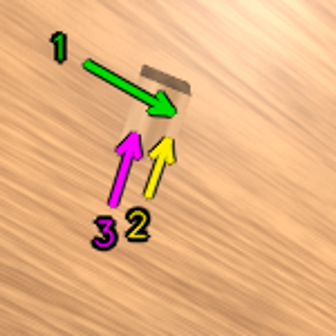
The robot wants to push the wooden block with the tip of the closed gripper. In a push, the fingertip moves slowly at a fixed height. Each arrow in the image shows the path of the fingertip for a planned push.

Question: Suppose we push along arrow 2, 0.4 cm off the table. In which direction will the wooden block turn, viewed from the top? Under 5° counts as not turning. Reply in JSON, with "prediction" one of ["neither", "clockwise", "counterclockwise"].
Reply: {"prediction": "counterclockwise"}
